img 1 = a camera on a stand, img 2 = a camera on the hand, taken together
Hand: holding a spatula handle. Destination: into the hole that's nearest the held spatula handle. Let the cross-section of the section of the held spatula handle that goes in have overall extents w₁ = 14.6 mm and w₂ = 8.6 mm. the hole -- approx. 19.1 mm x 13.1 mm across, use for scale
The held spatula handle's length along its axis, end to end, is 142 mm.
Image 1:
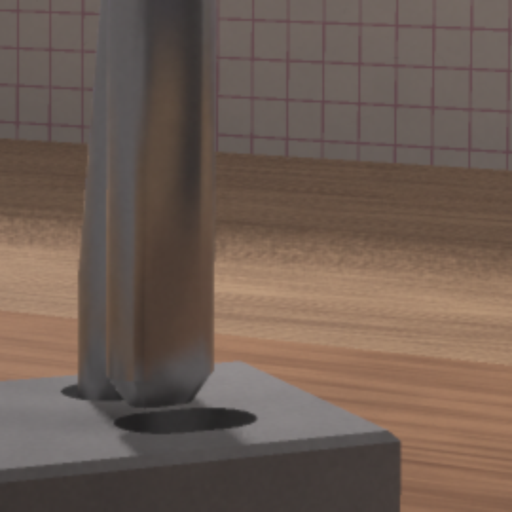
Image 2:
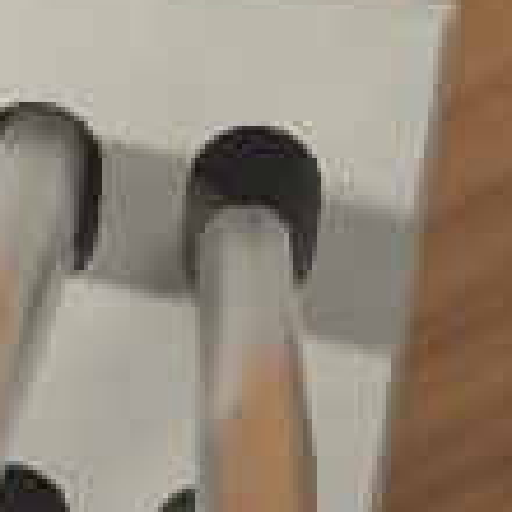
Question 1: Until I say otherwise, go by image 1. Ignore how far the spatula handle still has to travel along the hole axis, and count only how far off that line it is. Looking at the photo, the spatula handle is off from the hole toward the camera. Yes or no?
Yes
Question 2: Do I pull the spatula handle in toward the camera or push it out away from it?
Push it out away from the camera, 0.9 mm.
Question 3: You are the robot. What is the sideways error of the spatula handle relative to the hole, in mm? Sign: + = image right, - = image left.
-3.4 mm
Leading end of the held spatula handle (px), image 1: (159, 402)
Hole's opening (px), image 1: (186, 420)
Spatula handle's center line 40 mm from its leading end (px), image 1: (162, 95)
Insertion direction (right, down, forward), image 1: [-0.01, 1.00, 0.07]
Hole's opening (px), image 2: (250, 219)
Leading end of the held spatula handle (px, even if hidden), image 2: (243, 262)
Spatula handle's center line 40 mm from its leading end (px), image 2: (252, 443)
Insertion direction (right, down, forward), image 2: [0.00, -0.33, 0.94]
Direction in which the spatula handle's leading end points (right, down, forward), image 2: [0.00, -0.33, 0.94]
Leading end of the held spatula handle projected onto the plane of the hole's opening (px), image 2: (243, 253)
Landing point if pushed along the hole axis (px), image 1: (159, 422)
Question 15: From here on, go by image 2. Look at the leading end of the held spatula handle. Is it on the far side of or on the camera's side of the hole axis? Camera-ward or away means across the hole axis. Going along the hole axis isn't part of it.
Far side
